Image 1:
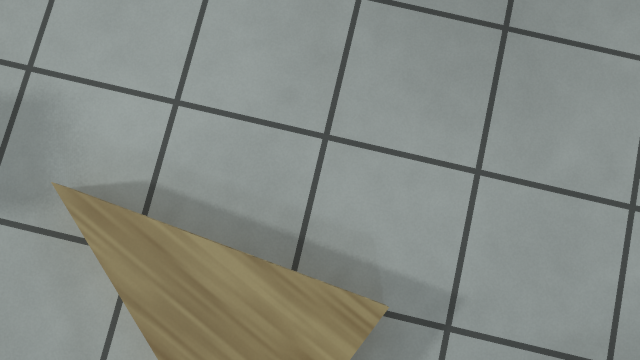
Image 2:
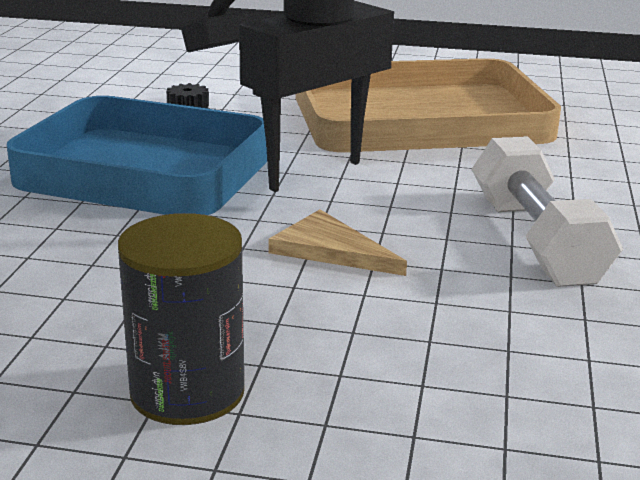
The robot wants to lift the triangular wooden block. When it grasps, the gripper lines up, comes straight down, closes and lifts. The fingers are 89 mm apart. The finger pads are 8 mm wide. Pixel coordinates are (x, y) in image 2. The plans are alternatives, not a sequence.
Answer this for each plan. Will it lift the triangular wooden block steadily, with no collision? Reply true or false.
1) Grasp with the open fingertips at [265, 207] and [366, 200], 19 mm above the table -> false
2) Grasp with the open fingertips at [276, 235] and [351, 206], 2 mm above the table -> false
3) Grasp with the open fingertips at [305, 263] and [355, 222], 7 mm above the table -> true
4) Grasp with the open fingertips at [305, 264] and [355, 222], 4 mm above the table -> true
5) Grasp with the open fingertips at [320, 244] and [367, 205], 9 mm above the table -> false
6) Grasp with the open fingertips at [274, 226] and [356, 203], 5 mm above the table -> false
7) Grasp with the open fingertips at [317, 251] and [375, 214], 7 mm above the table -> false
